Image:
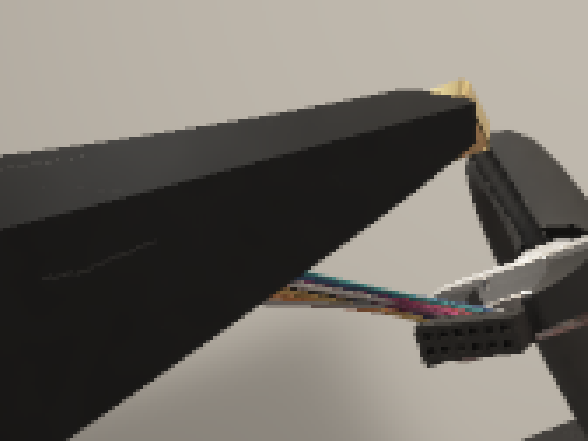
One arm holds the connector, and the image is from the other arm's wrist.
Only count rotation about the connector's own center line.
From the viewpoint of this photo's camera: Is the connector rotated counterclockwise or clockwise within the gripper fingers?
Clockwise
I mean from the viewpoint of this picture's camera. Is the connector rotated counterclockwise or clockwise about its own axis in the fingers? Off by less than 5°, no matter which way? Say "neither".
Clockwise
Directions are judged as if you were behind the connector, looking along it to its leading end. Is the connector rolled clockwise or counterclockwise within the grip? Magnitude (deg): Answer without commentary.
11° counterclockwise
